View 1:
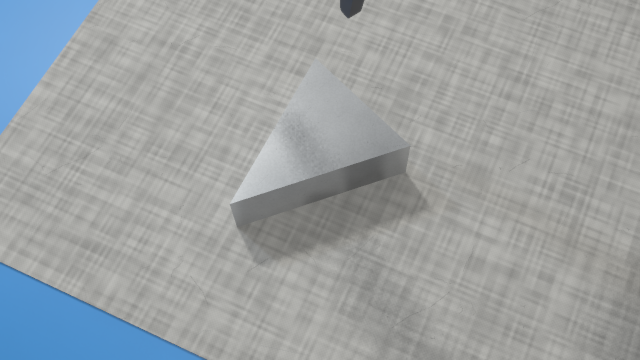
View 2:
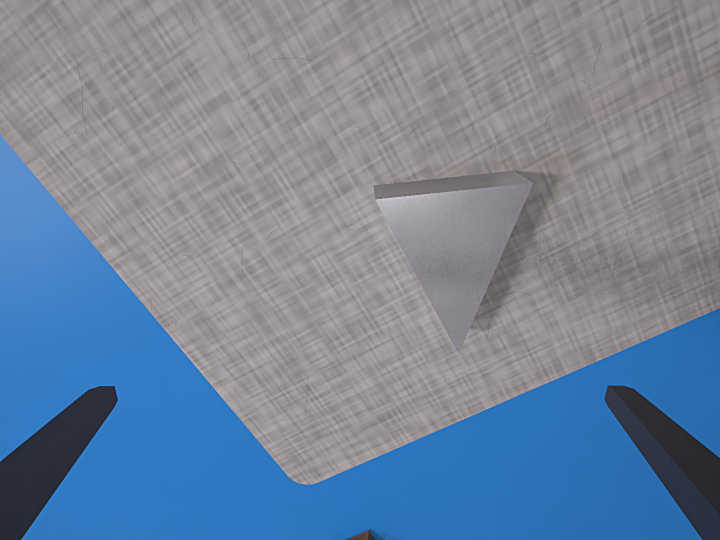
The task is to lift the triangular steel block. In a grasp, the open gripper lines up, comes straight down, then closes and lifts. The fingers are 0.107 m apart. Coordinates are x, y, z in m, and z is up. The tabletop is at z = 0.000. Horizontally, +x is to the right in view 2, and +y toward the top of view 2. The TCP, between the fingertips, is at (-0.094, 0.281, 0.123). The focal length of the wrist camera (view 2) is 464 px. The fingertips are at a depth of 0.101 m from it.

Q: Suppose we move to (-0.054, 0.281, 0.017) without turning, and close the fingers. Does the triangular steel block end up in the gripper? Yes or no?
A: Yes

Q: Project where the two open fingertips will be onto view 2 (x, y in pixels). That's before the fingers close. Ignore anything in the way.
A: (328, 238) and (577, 238)

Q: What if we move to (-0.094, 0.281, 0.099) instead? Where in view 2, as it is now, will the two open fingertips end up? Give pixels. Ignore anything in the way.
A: (159, 337) and (562, 336)

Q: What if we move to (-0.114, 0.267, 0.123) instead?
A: (38, 443) and (502, 442)

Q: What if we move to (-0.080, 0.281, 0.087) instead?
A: (222, 315) and (591, 314)

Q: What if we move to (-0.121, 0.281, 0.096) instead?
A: (64, 330) and (457, 329)

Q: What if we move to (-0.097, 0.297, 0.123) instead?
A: (86, 330) and (607, 329)

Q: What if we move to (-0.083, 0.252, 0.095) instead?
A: (215, 414) and (575, 413)

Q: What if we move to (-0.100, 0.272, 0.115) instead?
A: (112, 406) and (555, 406)

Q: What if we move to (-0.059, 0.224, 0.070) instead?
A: (308, 430) and (596, 430)
